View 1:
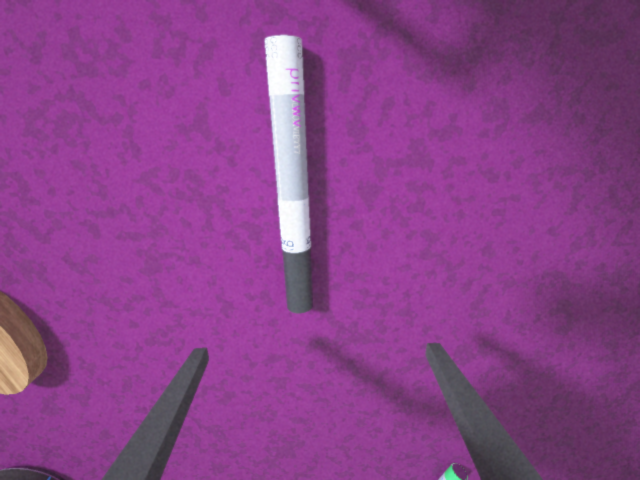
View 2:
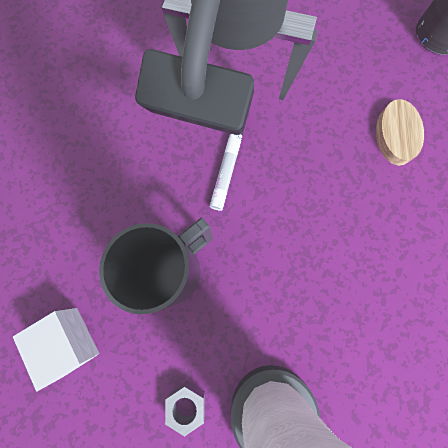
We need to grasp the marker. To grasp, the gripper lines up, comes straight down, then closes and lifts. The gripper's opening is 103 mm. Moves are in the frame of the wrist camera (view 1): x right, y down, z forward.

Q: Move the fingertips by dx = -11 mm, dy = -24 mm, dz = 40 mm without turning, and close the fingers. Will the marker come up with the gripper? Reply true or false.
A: true

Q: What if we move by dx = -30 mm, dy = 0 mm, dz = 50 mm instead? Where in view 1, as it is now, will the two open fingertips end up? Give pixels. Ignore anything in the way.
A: (189, 324) and (351, 320)

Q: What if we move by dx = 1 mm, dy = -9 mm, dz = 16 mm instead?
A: (220, 324) and (417, 320)
